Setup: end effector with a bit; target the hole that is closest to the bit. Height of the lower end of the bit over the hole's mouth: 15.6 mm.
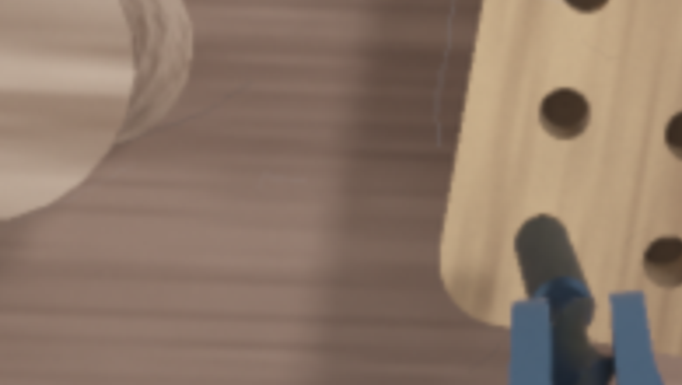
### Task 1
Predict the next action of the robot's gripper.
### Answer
Swing the bit's rear end 6° to the left and 4° toward the top of the picture, pivoting on its leading end. Shift the bit 2.9 mm toward the bottom of the picture. Then guide it straight in.
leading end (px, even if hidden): (541, 241)
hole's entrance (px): (542, 240)
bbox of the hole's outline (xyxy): [516, 214, 569, 267]
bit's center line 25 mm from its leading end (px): (559, 299)
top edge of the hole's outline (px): (542, 214)
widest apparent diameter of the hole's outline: 53 px
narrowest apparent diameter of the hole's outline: 52 px
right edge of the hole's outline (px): (569, 240)
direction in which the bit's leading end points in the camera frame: [-0.12, -0.04, 0.99]
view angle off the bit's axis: 16°
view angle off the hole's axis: 11°
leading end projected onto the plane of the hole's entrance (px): (543, 220)
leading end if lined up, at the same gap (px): (540, 263)
